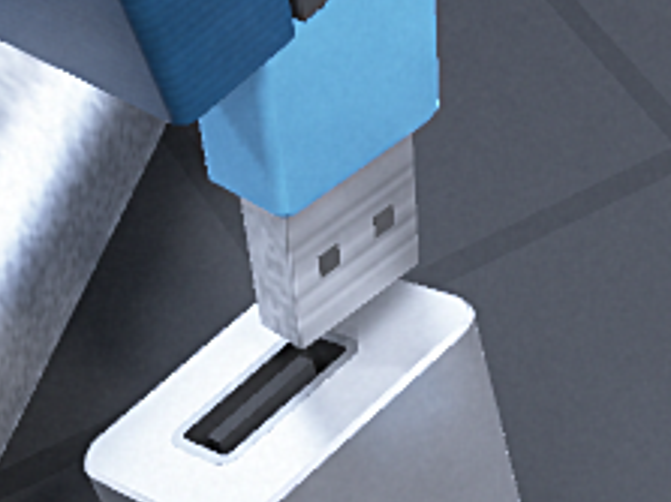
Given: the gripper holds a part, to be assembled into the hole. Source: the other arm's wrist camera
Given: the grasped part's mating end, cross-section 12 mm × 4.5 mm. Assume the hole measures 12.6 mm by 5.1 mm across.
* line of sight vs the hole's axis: 55°
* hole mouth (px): (264, 392)
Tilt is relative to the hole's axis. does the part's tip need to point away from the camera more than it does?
no
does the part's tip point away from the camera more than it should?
yes
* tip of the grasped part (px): (340, 294)
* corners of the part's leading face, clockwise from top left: (258, 325), (376, 240), (421, 264), (302, 352)
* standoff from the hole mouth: 1.4 mm
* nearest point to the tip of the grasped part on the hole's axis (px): (258, 376)
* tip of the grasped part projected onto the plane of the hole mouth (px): (345, 311)
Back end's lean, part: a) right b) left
a
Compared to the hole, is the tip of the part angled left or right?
Left.
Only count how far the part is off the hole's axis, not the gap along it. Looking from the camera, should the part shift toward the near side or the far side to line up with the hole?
Near side
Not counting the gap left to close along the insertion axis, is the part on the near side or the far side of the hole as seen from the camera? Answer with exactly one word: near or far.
far
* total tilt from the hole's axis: 12°
